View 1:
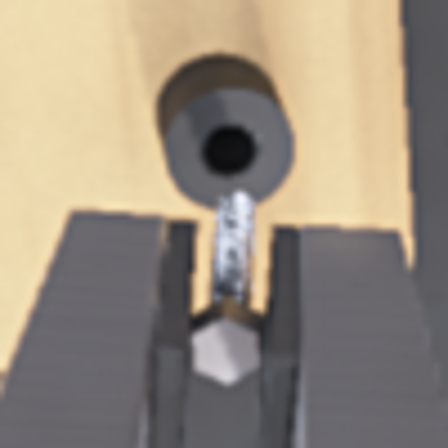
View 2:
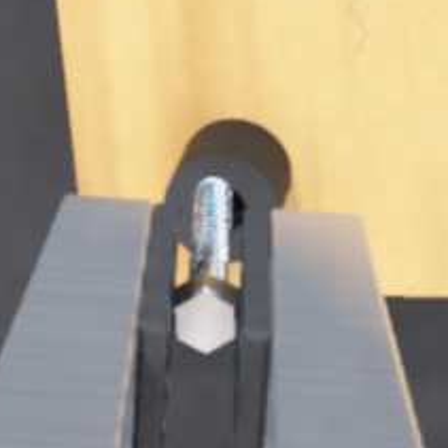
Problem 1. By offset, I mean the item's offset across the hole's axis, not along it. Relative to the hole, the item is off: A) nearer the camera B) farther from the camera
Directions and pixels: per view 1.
B
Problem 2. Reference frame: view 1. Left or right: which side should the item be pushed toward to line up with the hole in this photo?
right
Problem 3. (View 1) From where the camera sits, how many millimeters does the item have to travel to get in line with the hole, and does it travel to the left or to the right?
1 mm, to the right
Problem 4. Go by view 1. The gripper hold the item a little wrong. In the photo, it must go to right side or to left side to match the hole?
Right side
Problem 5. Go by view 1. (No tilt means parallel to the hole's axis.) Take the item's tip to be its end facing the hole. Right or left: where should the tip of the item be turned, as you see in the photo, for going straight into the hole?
left
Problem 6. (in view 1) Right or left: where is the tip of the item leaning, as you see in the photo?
right
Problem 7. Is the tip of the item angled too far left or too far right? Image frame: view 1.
Too far right
